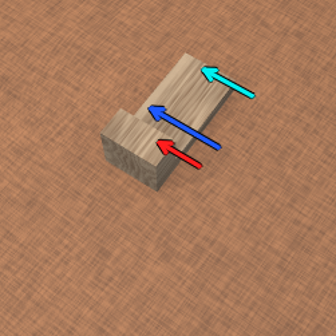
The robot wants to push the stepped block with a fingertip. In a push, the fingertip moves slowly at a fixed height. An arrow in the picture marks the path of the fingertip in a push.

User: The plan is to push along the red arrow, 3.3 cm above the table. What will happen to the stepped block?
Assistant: It slides, and turns clockwise by about 15° (seen from above).
